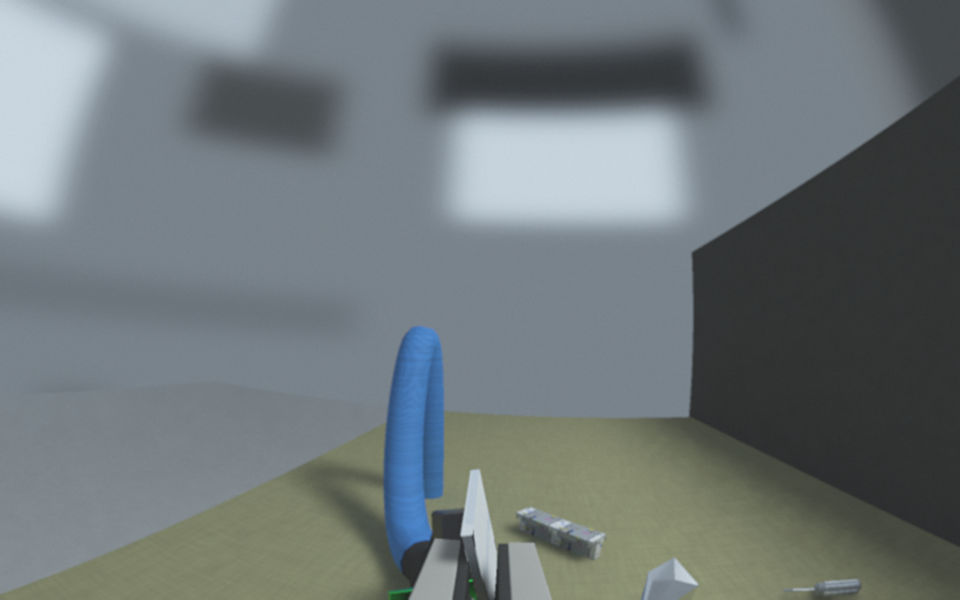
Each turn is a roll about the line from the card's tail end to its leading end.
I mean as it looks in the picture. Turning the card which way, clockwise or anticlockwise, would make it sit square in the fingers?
Clockwise
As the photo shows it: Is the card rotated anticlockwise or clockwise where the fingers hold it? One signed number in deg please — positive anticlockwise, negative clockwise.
13
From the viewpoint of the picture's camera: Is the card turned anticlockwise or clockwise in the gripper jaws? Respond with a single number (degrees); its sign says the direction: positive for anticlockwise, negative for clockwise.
13
